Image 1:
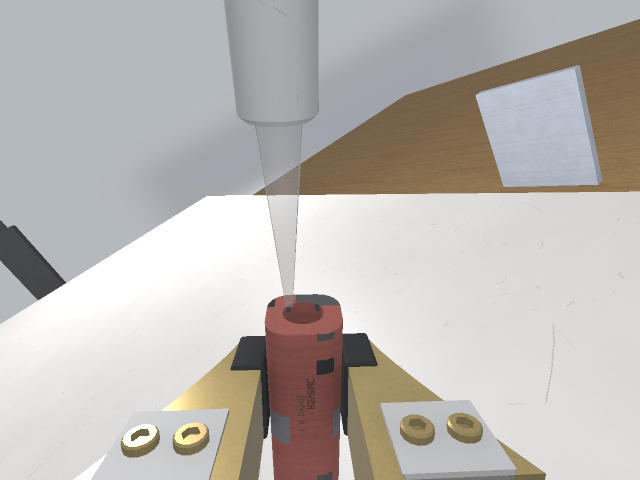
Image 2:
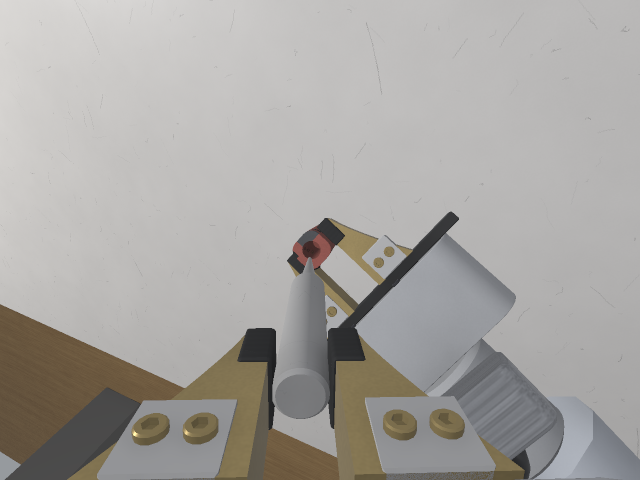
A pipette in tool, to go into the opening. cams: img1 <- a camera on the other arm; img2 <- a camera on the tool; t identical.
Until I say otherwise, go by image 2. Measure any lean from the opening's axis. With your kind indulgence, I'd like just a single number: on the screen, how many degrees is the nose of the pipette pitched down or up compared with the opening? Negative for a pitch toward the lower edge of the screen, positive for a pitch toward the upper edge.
+7°
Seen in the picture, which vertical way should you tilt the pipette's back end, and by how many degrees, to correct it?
Up, 7°
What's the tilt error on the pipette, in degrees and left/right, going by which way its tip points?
7° left
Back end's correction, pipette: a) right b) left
b
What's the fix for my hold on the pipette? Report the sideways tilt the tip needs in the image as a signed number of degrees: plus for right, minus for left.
7°
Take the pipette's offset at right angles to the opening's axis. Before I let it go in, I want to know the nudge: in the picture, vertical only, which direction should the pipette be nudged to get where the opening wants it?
Up
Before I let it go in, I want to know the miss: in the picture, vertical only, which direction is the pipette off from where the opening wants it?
Down
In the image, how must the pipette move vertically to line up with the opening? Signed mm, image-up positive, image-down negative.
+4 mm
